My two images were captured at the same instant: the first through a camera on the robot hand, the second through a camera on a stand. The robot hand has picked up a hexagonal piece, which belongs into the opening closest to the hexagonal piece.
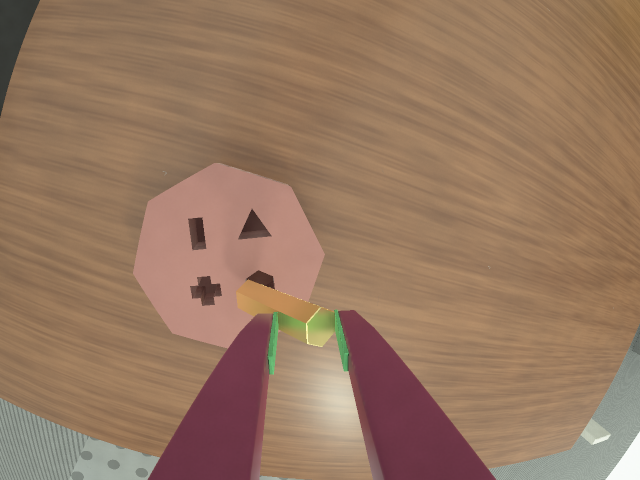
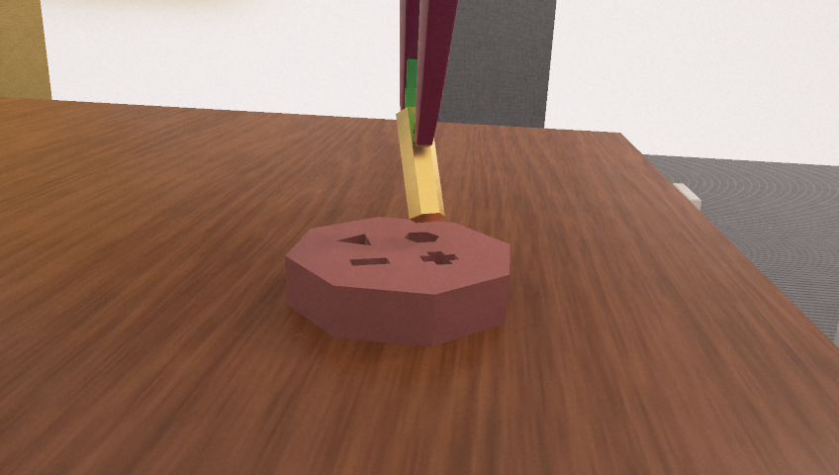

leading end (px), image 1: x=249, y=295
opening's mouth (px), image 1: x=260, y=285
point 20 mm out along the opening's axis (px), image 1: x=260, y=299
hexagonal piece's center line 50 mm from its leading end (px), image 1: x=309, y=322
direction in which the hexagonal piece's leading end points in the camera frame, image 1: [-0.68, -0.11, 0.73]
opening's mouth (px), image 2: x=421, y=237
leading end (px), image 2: x=427, y=218
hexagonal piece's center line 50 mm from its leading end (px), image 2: x=415, y=126
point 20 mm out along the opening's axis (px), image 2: x=423, y=200
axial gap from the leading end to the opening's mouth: 12.0 mm
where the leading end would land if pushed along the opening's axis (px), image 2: x=426, y=240
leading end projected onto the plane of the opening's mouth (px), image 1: x=249, y=288
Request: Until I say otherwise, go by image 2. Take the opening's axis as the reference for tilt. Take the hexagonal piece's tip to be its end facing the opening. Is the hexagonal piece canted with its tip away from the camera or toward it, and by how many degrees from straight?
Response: Tip toward the camera, 31°
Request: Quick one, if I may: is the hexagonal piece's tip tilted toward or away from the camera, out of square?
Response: Toward
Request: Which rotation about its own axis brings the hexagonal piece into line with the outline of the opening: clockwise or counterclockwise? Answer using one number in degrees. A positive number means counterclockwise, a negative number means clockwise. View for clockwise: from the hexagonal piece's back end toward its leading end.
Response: 2
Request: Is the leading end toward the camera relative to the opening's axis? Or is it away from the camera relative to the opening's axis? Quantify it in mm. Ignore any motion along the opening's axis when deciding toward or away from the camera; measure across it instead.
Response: toward, 5.8 mm
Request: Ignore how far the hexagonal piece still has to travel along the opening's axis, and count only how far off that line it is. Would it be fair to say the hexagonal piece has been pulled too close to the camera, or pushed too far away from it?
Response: pulled
